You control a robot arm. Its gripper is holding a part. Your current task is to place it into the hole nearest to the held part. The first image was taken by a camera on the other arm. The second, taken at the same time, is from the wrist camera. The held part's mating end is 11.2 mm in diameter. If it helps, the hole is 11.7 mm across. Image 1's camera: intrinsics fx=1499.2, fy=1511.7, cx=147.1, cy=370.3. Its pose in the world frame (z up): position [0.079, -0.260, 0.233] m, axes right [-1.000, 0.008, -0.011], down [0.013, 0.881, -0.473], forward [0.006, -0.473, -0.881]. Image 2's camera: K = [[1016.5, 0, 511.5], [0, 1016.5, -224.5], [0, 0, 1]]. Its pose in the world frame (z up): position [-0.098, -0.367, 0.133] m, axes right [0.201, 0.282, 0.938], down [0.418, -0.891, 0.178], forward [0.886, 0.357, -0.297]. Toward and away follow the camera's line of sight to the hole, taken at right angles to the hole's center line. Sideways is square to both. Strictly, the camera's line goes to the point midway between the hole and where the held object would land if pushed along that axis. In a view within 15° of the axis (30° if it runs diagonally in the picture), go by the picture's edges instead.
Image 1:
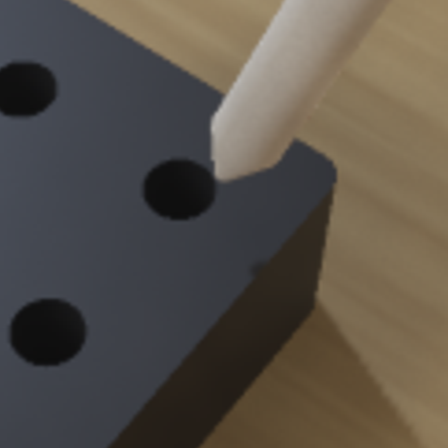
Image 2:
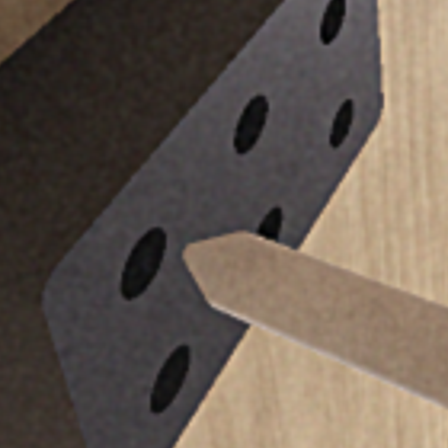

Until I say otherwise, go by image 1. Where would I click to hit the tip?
(223, 173)

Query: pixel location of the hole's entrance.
(179, 189)

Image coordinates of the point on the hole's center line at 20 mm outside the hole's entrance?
(180, 108)

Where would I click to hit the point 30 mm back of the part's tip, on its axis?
(303, 51)

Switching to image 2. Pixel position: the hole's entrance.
(144, 262)

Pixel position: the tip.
(190, 252)

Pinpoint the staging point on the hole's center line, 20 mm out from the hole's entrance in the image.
(246, 302)

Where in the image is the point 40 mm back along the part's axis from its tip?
(379, 329)

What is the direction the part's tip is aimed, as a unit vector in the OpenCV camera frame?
[-0.83, -0.01, 0.55]

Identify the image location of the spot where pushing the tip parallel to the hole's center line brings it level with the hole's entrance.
(135, 232)

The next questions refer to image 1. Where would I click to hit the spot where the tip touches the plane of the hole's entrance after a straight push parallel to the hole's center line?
(221, 214)

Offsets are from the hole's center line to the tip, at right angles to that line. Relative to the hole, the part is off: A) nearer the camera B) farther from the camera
A

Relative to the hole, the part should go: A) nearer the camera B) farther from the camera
B

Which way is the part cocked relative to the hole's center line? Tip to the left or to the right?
left

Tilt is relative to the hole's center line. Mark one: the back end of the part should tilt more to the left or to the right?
left

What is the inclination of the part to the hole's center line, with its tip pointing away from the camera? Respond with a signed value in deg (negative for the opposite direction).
0.9

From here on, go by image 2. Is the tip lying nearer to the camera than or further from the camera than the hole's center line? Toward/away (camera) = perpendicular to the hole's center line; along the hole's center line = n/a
nearer

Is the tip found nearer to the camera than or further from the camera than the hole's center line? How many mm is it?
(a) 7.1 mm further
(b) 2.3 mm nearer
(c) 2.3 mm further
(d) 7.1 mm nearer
d
